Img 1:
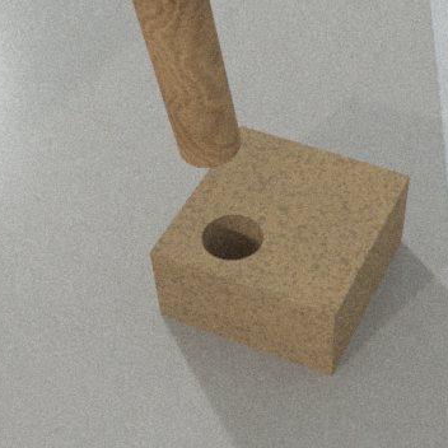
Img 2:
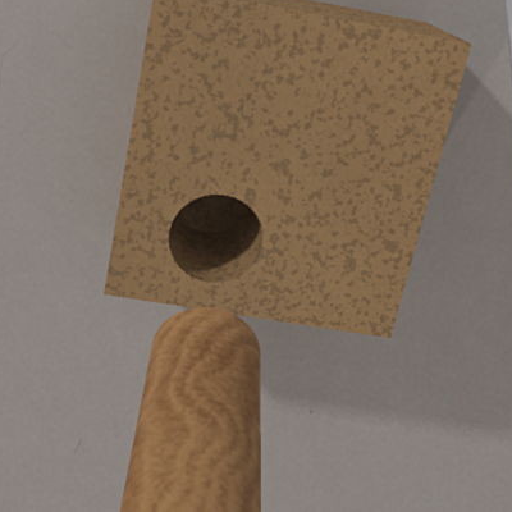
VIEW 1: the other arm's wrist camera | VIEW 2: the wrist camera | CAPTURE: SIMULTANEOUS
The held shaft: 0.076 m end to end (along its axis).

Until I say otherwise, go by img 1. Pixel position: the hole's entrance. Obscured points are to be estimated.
(232, 237)
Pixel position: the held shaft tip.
(210, 144)
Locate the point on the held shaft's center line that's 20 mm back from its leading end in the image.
(194, 85)
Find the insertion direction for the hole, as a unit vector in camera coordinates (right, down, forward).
[0.01, 0.60, 0.80]
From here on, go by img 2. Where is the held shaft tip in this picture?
(205, 353)
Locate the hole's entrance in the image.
(216, 239)
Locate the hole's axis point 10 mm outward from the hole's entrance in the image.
(218, 260)
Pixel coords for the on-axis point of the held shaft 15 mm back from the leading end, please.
(199, 422)
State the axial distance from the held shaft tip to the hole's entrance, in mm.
36.8
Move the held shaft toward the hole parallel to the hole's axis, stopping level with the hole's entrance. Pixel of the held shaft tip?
(200, 255)
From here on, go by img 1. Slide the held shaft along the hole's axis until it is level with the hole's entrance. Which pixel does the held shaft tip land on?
(219, 243)
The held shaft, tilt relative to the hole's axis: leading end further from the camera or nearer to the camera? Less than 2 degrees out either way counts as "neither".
Further
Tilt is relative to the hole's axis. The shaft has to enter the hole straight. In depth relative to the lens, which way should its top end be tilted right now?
Away from the lens
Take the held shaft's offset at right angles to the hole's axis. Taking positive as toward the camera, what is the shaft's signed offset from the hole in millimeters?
+2.1 mm
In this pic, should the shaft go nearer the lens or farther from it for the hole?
Farther
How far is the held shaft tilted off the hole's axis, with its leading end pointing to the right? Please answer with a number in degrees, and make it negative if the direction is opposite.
+7
